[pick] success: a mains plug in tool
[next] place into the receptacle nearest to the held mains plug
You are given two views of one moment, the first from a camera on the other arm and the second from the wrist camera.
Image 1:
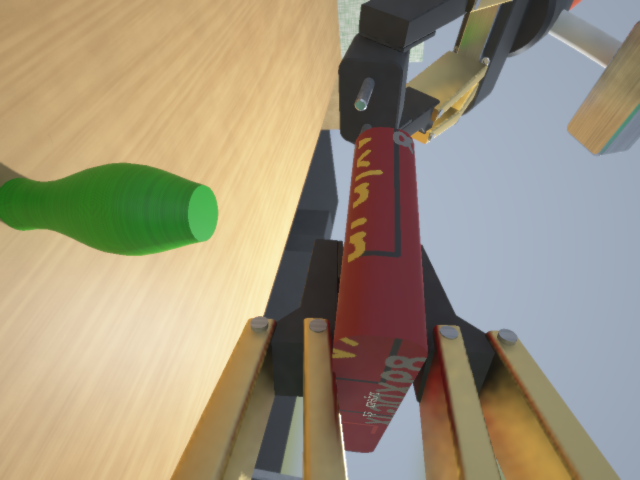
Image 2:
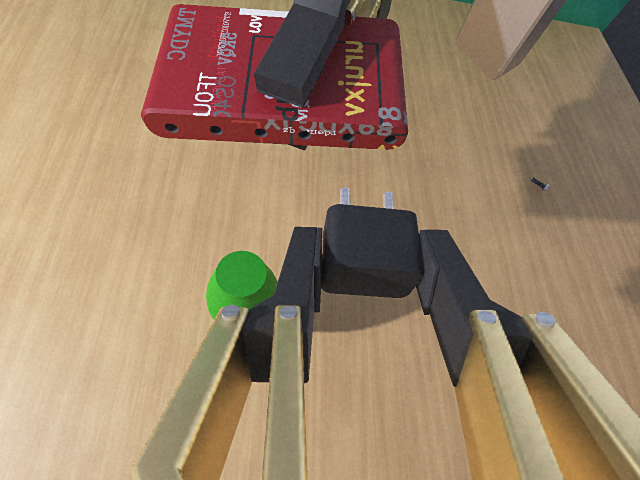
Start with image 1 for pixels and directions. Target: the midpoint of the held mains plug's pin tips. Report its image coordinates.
x=359, y=129
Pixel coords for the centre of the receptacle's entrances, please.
x=378, y=170
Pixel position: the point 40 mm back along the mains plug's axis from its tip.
x=377, y=80
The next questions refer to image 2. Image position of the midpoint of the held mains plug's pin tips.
x=366, y=191
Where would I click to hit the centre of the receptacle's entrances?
x=369, y=138
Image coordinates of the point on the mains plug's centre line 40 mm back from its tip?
x=370, y=273
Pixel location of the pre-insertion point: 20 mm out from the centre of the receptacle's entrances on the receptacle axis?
x=370, y=176
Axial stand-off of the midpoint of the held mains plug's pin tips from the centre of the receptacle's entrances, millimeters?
23.1 mm
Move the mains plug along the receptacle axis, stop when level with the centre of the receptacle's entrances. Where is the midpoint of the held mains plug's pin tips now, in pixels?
x=365, y=149
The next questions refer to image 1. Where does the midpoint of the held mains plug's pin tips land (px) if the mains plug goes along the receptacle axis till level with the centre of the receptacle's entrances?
x=356, y=170
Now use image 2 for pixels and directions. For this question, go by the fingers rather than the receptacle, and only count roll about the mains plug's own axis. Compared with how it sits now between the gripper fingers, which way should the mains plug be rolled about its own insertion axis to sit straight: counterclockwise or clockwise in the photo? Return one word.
counterclockwise
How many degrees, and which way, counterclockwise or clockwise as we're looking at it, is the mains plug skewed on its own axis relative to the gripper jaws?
7 degrees clockwise
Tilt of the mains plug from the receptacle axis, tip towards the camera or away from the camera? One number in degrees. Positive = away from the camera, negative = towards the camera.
8
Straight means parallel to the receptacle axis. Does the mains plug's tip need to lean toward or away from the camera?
It needs to lean toward the camera.
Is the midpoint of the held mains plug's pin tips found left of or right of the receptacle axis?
left
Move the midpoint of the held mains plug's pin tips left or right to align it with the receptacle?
right
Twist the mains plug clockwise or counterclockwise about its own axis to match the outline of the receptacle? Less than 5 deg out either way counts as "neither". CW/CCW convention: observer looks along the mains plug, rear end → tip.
neither
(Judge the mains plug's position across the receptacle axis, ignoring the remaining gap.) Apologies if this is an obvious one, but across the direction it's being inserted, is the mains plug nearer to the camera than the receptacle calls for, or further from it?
further
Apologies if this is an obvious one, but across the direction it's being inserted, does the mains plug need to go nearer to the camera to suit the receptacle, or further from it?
nearer
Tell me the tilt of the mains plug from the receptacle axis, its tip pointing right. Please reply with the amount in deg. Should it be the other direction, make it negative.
-1
